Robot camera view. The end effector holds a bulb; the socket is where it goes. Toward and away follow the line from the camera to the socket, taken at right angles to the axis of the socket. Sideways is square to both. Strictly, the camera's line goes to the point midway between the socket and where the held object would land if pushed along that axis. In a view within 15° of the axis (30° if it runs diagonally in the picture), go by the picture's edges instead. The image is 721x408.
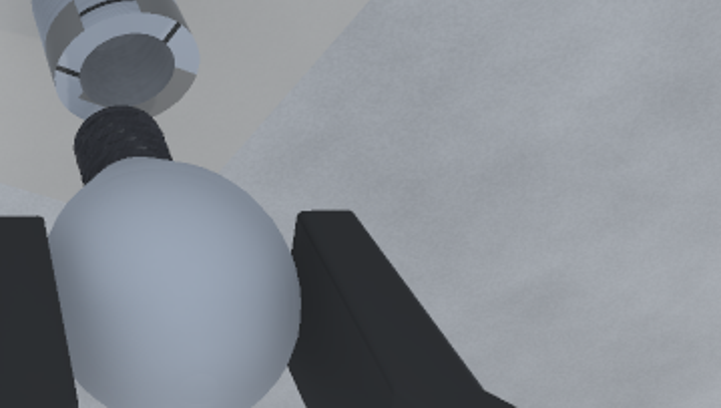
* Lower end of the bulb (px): (117, 141)
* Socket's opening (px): (127, 71)
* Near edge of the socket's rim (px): (114, 37)
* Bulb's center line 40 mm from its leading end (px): (181, 335)
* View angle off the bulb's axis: 36 degrees
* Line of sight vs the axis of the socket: 44 degrees
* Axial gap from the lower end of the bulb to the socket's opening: 3.9 mm
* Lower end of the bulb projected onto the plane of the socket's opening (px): (111, 123)

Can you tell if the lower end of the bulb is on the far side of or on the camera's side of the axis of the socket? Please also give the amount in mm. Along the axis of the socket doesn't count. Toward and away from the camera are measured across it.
Far side, 9.5 mm

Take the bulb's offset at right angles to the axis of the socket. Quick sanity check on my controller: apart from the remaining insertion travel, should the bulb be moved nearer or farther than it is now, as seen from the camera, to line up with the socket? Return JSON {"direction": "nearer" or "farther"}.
{"direction": "nearer"}

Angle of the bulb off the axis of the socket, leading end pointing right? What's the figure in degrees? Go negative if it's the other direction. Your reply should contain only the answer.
+1

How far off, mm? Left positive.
5.1 mm

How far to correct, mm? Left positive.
-5.1 mm

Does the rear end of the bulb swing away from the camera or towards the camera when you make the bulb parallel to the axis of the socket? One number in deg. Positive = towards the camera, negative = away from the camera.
-11

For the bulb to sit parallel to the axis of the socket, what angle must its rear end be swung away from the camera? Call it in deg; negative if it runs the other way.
+11
